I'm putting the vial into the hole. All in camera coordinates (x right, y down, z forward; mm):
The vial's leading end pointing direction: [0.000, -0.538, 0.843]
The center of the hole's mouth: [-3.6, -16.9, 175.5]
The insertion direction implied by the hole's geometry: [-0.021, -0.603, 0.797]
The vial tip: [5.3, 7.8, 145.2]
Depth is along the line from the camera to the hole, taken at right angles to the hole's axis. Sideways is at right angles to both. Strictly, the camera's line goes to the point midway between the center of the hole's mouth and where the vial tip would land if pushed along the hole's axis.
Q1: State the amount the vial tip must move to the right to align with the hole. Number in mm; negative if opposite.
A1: -8.0
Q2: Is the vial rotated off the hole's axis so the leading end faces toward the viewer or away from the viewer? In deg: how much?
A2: Away, 4.6°
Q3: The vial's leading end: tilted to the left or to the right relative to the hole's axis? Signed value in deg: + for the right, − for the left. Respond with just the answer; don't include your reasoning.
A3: 1.0
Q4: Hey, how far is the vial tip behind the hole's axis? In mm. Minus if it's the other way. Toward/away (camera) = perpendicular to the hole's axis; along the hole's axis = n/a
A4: 1.7
